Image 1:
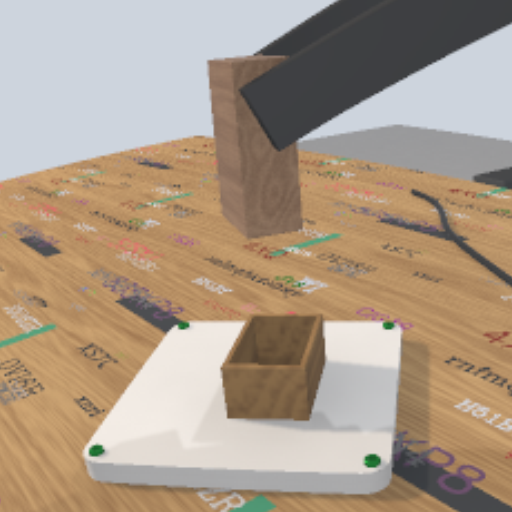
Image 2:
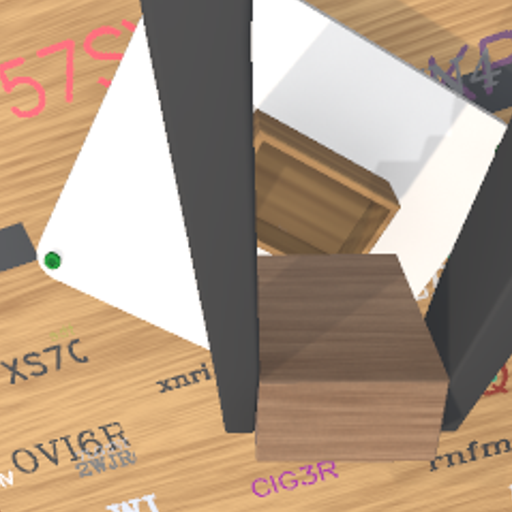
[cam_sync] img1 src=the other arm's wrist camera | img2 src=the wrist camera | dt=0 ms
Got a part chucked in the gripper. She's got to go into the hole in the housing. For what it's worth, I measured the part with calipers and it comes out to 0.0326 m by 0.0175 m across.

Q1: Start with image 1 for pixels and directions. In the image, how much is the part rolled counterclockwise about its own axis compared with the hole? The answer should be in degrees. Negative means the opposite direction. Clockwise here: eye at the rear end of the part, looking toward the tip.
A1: 28

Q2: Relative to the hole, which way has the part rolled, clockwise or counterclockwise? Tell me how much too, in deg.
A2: counterclockwise, 28 deg

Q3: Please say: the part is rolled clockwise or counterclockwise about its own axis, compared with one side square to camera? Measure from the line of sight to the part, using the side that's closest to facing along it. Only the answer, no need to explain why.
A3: counterclockwise

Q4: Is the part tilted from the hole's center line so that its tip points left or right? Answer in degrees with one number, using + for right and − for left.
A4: 0
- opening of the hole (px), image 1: (274, 338)
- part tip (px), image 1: (260, 222)
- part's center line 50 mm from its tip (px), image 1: (247, 66)
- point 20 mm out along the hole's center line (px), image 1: (269, 283)
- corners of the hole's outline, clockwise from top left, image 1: (253, 315), (317, 315), (300, 364), (227, 364)
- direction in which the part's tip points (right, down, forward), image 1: [0.05, 0.88, 0.47]
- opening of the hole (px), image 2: (304, 215)
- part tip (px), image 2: (319, 289)
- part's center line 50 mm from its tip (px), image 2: (348, 415)
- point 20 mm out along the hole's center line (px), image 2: (311, 246)
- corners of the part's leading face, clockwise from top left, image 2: (247, 254), (396, 253), (387, 323), (246, 324)
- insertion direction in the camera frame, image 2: [0.00, -0.58, 0.82]
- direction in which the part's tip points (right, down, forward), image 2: [0.00, -0.58, 0.82]
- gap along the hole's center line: 41.2 mm
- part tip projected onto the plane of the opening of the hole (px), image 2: (303, 219)
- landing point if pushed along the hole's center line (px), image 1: (271, 338)
